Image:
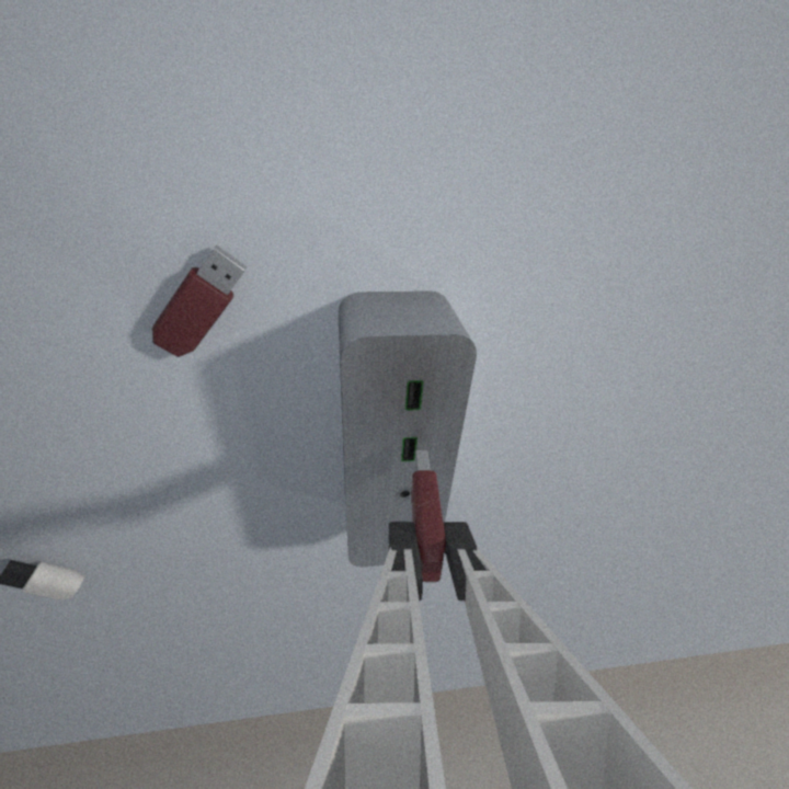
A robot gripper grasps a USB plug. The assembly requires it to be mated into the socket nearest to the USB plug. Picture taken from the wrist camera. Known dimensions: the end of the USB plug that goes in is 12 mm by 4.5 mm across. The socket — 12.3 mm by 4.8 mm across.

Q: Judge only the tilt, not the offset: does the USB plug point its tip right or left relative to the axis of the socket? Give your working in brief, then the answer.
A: Tip at (421, 461)
30 mm back along its center line: (427, 526)
If it were straight, that would be at (438, 525)
The difference has a component of 10.8 px left
At about 3.02 px/mm, that's 10.8 / 3.02 = 3.6 mm
Its back end leans asin(3.6 / 30) = 7° that way, so its tip points right
=> right

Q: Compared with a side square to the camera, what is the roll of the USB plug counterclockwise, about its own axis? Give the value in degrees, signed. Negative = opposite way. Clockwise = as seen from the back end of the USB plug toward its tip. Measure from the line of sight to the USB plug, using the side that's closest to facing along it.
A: -7

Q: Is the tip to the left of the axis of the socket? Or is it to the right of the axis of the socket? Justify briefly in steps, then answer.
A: Tip at (421, 461), socket at (409, 449)
Gap along the axis ≈ 6.9 mm
Pushed straight in, it lands at (417, 448)
Its miss has a component of 8.5 px right
Scale that way ≈ 2.48 px/mm
Offset = 8.5 / 2.48 = 3.4 mm
=> right

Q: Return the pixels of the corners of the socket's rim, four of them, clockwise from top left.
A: (404, 438), (416, 437), (413, 460), (402, 461)

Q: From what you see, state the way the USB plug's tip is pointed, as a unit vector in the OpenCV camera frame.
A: [-0.01, -0.59, 0.80]

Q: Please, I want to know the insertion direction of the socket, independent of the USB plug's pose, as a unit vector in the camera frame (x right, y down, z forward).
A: [-0.13, -0.59, 0.80]

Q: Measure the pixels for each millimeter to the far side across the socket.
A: 1.8

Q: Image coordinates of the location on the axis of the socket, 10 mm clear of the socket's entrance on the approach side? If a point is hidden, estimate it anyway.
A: (413, 467)

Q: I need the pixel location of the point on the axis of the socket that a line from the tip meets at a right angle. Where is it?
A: (412, 461)

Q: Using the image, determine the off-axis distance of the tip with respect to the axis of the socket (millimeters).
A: 3.5
